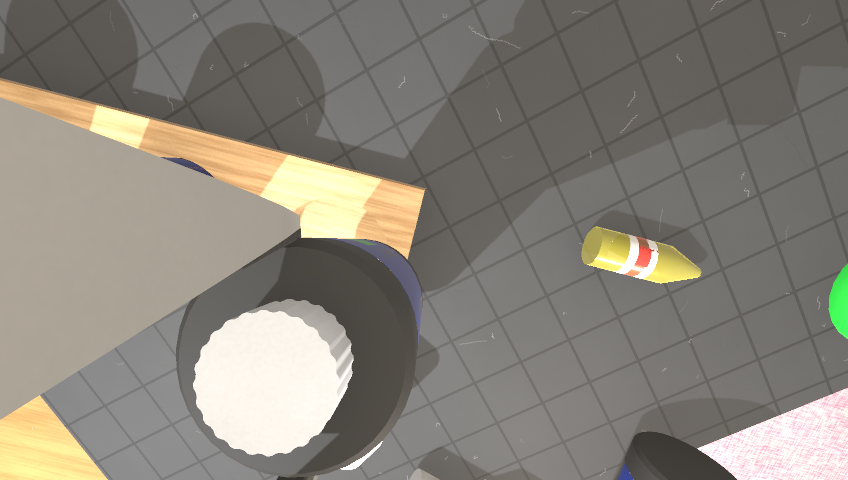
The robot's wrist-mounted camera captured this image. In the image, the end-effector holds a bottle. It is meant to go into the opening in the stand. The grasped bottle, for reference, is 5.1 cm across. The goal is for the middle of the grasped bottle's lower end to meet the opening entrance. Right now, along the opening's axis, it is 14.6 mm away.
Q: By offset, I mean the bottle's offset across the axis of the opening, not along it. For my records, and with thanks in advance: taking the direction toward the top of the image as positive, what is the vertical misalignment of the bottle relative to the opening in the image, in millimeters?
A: -15.5 mm

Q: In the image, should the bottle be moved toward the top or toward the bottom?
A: Top

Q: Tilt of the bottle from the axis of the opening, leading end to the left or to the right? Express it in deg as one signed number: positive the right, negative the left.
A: -1

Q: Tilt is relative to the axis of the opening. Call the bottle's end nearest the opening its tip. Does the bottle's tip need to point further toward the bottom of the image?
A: No

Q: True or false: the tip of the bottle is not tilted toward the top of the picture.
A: True

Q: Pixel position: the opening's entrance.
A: (332,255)

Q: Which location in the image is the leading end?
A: (362,299)

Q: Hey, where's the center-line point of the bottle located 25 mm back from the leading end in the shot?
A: (350,310)

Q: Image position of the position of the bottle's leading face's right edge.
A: (417,299)

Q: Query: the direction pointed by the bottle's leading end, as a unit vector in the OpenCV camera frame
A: [0.01, 0.00, 1.00]

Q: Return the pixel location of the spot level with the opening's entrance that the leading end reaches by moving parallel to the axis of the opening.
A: (369,287)

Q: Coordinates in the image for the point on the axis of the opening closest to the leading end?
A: (322,263)

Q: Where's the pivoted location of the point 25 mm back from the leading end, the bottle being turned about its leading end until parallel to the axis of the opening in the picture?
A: (348,323)

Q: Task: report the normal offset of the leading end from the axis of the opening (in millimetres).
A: 22.5

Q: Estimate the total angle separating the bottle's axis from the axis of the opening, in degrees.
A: 11
